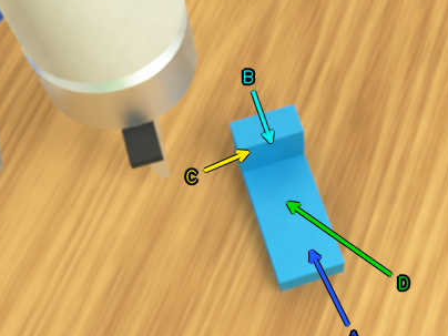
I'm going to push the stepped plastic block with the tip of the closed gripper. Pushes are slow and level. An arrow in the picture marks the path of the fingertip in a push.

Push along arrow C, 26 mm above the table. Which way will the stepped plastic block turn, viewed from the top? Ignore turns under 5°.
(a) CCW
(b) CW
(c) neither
b

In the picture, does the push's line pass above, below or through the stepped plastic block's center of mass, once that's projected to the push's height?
Above it

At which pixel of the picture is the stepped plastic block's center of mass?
(282, 189)

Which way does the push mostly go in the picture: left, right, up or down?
right

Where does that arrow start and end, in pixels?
From (205, 170) to (247, 152)
